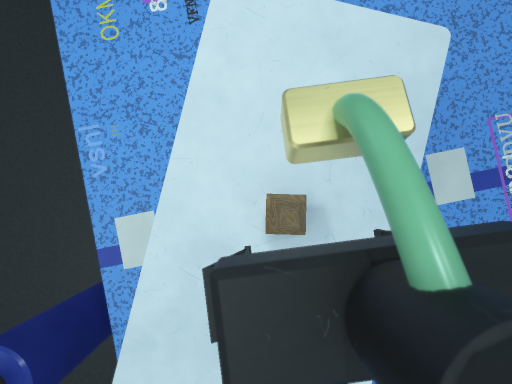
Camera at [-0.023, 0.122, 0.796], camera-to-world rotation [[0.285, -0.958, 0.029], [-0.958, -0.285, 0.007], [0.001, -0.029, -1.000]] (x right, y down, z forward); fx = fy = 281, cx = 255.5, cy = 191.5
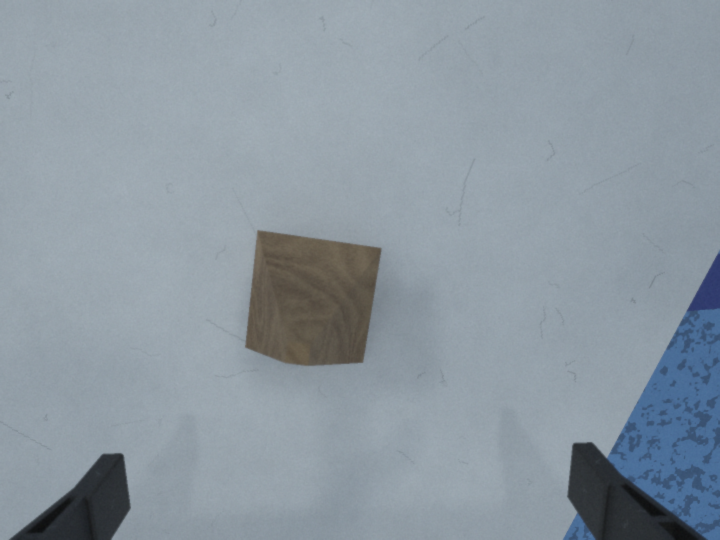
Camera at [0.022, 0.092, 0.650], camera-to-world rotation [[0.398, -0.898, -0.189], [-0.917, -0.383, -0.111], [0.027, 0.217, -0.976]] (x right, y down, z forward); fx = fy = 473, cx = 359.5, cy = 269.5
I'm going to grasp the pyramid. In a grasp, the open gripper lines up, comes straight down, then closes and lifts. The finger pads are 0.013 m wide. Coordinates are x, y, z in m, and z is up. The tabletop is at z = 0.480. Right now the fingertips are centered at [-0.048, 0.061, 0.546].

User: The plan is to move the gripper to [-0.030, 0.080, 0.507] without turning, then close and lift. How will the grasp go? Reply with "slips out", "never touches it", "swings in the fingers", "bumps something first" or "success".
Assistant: success

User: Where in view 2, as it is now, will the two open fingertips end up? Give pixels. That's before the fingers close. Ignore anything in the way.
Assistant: [144, 334] and [489, 328]
